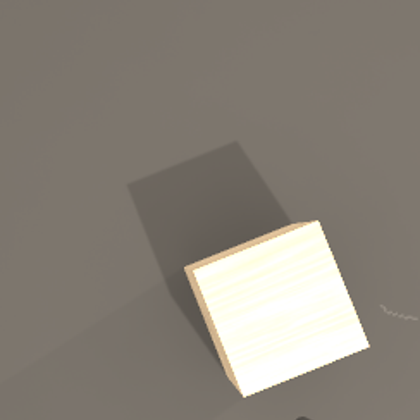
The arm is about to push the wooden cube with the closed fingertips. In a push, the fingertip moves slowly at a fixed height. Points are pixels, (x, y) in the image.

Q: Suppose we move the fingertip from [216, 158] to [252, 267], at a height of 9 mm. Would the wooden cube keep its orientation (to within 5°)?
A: Yes.

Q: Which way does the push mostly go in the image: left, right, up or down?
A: down
